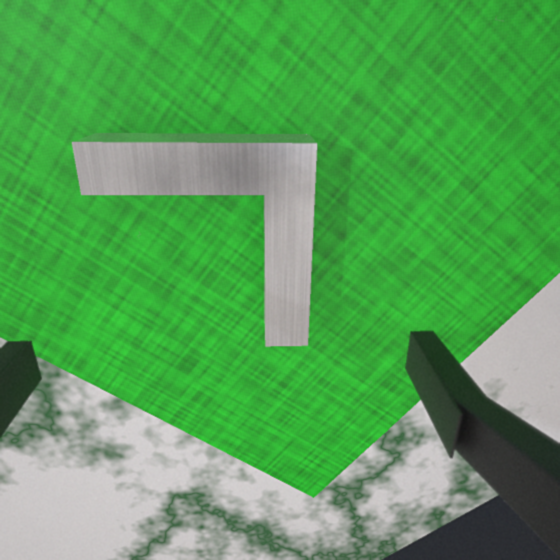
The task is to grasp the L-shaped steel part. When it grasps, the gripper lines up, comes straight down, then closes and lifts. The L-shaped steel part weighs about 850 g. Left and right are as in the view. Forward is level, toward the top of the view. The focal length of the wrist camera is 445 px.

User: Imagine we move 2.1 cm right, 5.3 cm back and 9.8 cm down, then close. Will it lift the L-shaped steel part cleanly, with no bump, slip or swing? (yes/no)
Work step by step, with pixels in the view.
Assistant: Open fingertips: (187, 332) and (376, 328)
Their height above the table: 1.8 cm
Way in: clear.
The fingers overlap it by 1.2 cm from their tips.
Width at the pads: 2.1 cm
Once gripped, the pads press on it head-on.
Weight: about 850 g
Center of mass: (241, 209), 6.7 cm horizontally from the middle of where it's gripped
That's more twist than the pads can resist.
Answer: no
